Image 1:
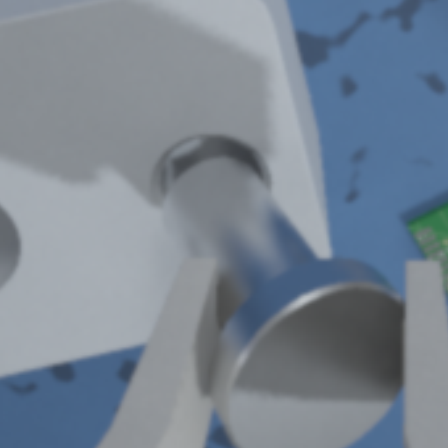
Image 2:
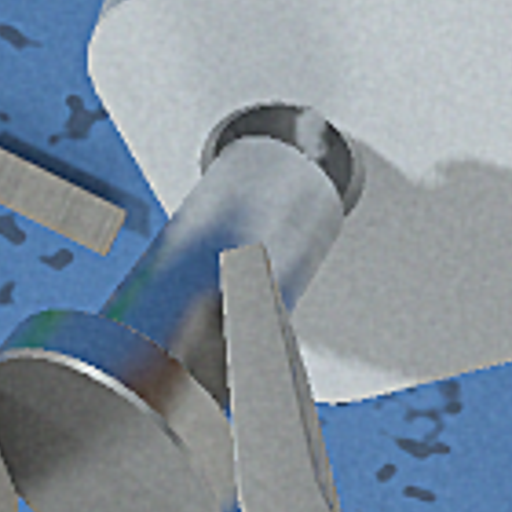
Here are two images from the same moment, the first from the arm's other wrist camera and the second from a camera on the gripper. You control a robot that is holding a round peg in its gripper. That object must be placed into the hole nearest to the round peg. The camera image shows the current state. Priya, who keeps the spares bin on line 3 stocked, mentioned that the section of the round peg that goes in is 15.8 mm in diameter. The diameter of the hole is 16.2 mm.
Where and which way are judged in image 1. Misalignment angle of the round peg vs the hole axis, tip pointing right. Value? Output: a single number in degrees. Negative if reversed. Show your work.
Tip at [210, 201]
30 mm back along its center line: [290, 323]
If it were straight, that would be at [200, 338]
The difference has a component of 88.8 px right
At about 7.81 px/mm, that's 88.8 / 7.81 = 11.4 mm
Its rear end leans asin(11.4 / 30) = 22° that way, so its tip points left
Answer: -22

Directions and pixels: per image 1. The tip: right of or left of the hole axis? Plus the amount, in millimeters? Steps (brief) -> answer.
Tip at [210, 201], hole at [211, 186]
Gap along the axis ≈ 3.9 mm
Pushed straight in, it lands at [211, 186]
Its miss has a component of 0.0 px right
Scale that way ≈ 6.43 px/mm
Offset = 0.0 / 6.43 = 0.0 mm
Answer: 0.0 mm
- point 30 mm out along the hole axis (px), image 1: [202, 317]
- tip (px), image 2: [280, 191]
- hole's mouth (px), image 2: [281, 171]
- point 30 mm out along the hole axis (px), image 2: [267, 362]
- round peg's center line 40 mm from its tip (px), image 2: [94, 463]
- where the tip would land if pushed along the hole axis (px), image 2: [281, 170]
